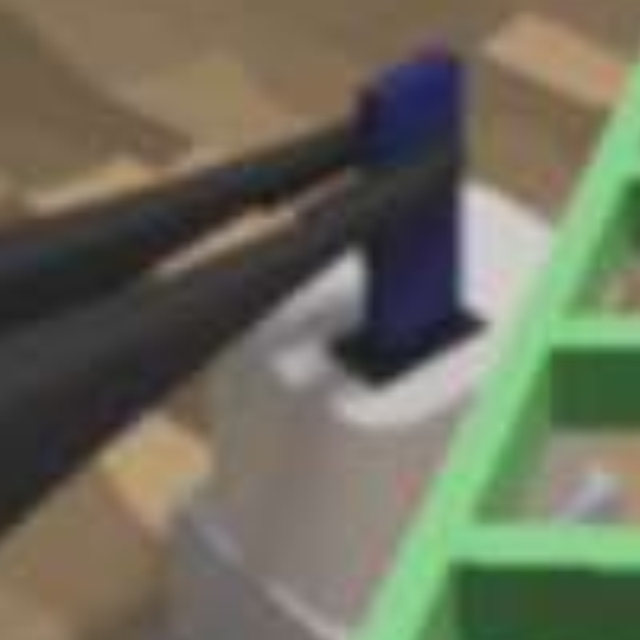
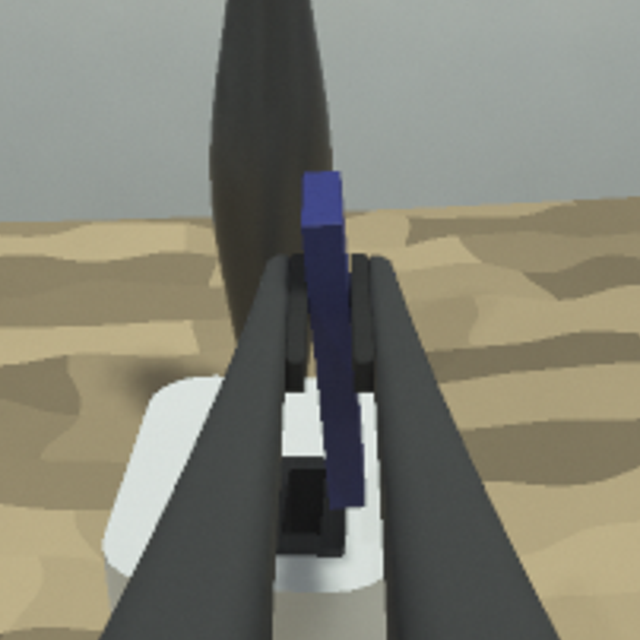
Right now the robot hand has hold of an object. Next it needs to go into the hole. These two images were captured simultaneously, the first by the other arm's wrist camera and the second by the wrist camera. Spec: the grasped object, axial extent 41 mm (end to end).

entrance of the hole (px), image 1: [407, 333]
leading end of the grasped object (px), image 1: [413, 323]
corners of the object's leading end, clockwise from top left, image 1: [362, 342], [439, 292], [463, 305], [386, 356]
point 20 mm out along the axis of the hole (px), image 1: [418, 223]
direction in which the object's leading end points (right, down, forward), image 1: [0.01, 0.87, 0.50]
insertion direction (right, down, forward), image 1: [-0.09, 0.85, 0.51]
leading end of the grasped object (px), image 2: [347, 473]
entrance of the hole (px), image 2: [304, 500]
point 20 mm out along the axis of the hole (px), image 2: [303, 380]
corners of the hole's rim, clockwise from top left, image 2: [289, 468], [326, 469], [320, 534], [281, 533]
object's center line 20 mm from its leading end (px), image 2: [335, 349]
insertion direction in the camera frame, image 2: [0.00, 0.96, 0.28]
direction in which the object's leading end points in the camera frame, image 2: [0.08, 0.94, 0.32]
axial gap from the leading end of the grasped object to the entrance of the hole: 9 mm
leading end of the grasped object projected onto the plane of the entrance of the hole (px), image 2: [347, 524]
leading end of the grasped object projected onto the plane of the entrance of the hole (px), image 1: [409, 370]
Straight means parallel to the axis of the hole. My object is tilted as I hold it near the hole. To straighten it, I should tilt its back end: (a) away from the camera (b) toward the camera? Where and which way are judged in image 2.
a
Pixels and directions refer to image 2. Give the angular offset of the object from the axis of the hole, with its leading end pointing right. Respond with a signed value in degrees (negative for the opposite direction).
5
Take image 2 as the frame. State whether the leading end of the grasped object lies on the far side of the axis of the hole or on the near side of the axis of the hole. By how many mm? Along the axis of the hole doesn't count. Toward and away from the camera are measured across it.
6 mm to the near side
